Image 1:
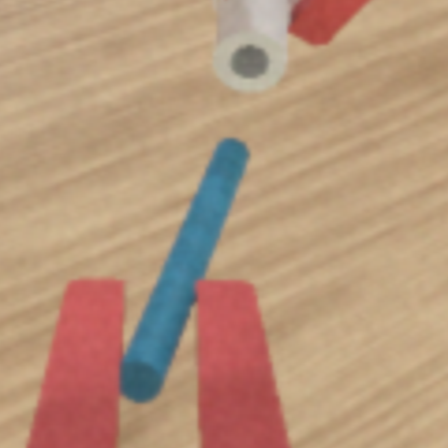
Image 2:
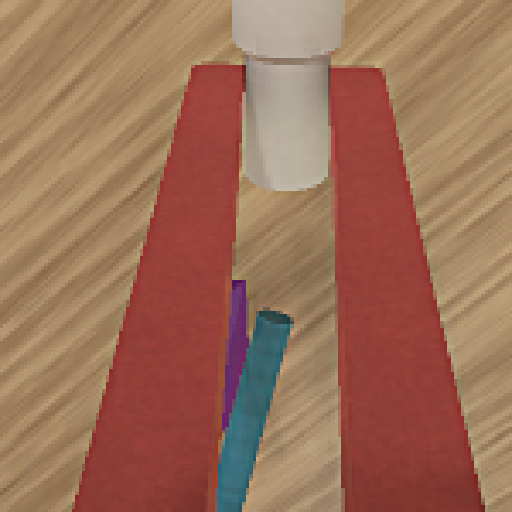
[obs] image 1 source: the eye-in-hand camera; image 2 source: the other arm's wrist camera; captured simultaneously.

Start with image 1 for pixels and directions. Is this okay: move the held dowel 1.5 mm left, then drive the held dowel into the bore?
No. That move goes the wrong way. Tilt the held dowel's rear end 7° right and 17° farther from the camera, pivoting on its tip. Move the held dowel 1.5 mm right. Then guide it straight in.
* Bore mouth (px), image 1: [249, 62]
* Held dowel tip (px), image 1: [231, 154]
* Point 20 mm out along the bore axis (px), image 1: [243, 145]
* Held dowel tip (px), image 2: [275, 317]
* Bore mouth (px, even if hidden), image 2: [286, 172]
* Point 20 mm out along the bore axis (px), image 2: [285, 306]
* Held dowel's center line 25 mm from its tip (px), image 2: [231, 483]
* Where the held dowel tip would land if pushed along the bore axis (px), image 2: [276, 169]
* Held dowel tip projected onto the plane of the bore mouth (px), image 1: [239, 61]

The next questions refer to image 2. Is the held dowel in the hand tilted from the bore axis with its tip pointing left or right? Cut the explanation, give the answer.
Right
